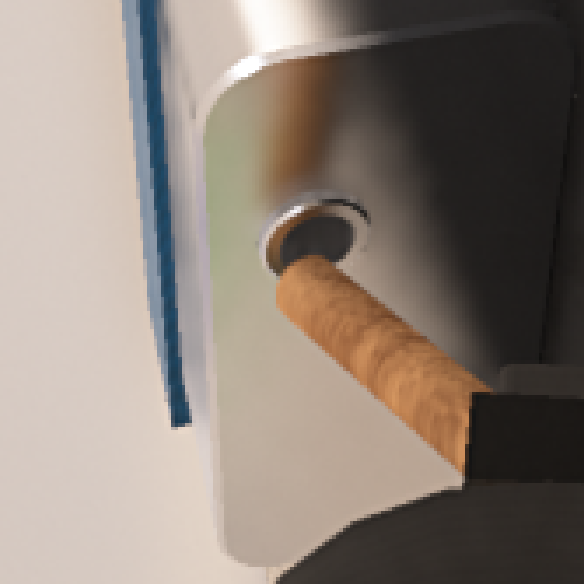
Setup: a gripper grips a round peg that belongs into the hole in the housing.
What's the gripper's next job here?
Swing the round peg's rear end 19° left and 14° farther from the camera, pivoting on its leading end. Move the round peg 2.8 mm right and 3.8 mm closer to the camera. Then guide it straight in.
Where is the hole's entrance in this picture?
(317, 243)
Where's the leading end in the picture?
(302, 284)
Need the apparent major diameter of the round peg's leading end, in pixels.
58
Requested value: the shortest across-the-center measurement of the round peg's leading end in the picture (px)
43
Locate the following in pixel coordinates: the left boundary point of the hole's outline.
(280, 257)
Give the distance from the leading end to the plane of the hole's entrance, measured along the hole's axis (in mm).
1.4
